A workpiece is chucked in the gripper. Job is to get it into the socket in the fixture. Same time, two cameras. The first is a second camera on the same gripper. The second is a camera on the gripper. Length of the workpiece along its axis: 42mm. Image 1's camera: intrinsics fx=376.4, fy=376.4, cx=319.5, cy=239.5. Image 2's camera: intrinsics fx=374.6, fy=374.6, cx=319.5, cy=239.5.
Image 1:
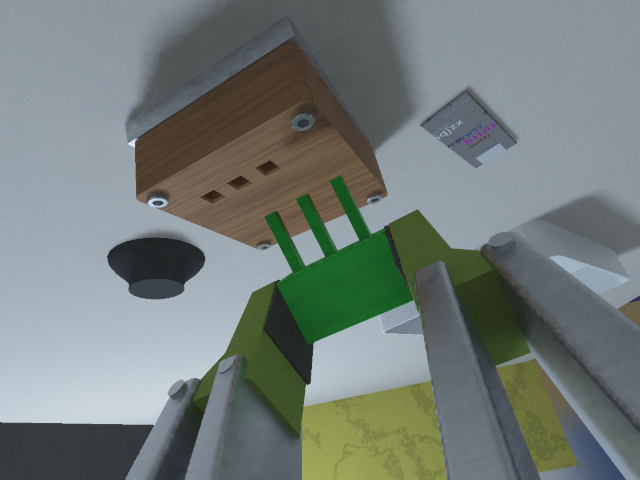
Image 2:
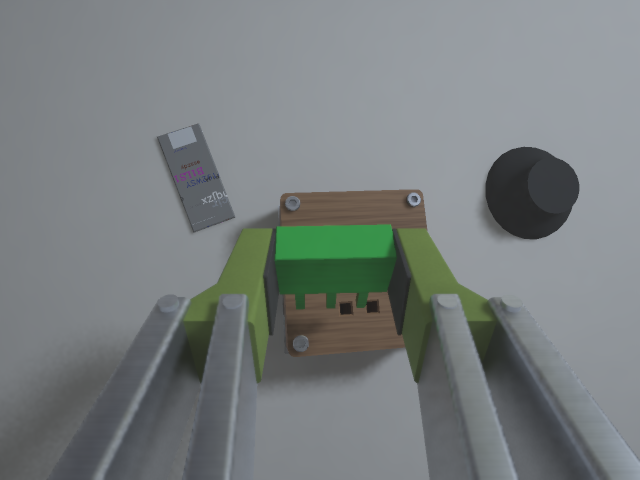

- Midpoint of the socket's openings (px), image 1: (239, 183)
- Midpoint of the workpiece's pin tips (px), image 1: (302, 196)
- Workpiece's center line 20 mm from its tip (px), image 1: (331, 253)
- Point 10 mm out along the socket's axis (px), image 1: (243, 208)
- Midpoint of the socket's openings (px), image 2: (372, 306)
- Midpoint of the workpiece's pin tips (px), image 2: (330, 304)
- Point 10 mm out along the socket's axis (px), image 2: (378, 306)
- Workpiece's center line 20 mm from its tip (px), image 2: (332, 278)
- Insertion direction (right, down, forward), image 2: [-0.12, 0.19, 0.97]
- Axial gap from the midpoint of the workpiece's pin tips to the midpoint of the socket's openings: 14 mm
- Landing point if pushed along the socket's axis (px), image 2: (325, 305)
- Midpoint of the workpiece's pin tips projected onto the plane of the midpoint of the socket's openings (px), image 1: (294, 159)
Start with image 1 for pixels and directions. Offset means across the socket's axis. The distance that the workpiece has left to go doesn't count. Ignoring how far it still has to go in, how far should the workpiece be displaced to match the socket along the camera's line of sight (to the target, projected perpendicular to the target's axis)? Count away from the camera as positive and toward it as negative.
+8 mm
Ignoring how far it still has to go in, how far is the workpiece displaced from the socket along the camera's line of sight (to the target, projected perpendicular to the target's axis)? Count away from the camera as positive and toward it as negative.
-8 mm
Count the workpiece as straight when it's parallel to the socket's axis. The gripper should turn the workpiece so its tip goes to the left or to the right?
So the tip goes to the right.
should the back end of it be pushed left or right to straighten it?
left
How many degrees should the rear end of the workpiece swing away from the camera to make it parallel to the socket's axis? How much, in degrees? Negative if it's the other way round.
-22
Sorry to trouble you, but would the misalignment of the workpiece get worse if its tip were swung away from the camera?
No
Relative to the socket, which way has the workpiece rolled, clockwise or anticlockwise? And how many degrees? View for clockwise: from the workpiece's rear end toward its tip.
4 degrees clockwise
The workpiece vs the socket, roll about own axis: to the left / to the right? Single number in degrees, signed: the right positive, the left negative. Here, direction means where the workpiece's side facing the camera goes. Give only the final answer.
4
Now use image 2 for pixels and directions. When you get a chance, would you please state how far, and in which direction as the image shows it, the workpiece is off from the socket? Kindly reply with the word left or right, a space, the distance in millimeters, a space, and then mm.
left 21 mm
